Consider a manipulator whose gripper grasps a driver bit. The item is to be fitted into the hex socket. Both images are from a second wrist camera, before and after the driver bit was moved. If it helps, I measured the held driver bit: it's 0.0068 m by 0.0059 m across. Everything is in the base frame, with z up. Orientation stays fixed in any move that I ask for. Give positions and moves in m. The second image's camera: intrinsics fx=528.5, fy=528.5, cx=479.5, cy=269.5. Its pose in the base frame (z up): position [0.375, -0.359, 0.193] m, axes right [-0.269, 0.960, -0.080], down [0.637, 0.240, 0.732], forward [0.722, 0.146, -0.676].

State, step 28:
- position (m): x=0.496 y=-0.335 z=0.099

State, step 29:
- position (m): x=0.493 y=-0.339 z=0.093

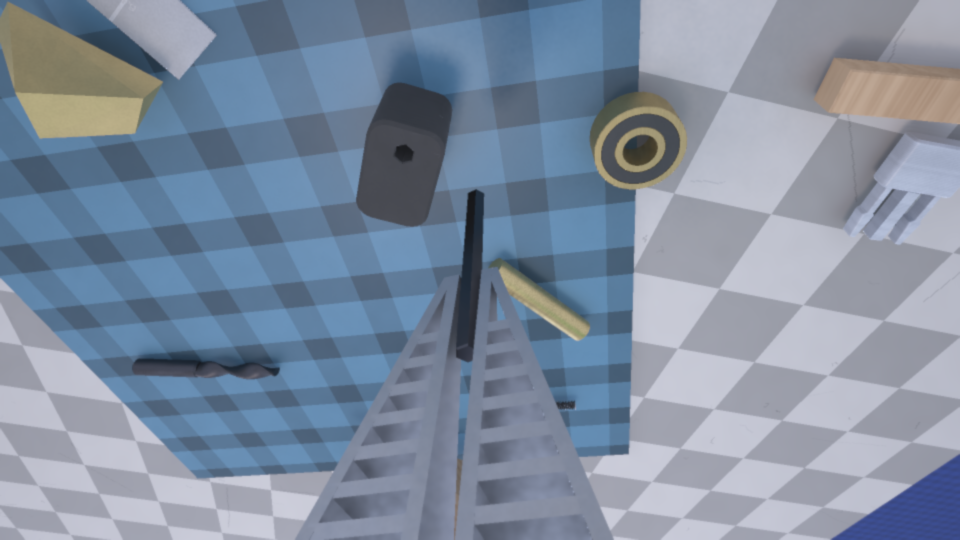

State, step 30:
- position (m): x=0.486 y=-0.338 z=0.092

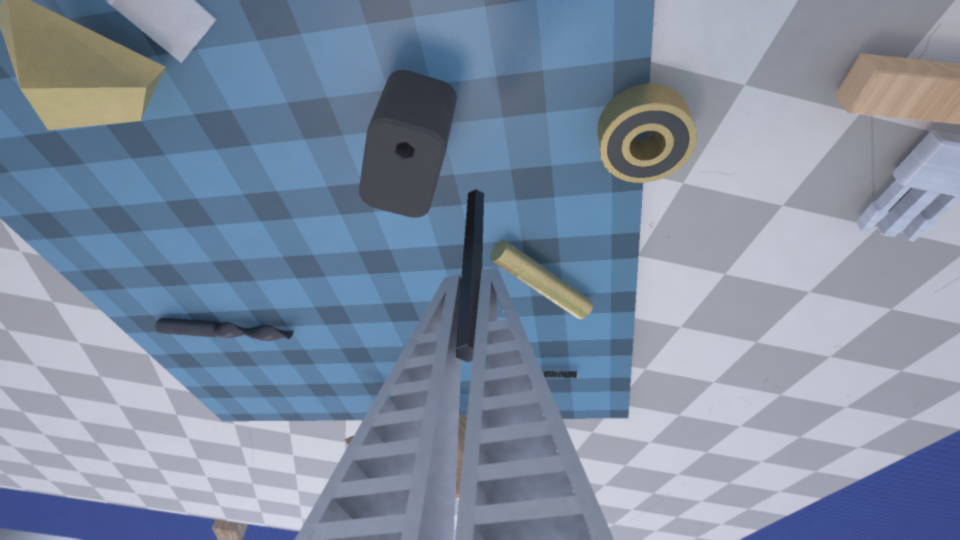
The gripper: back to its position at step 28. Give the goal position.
x=0.496 y=-0.335 z=0.099
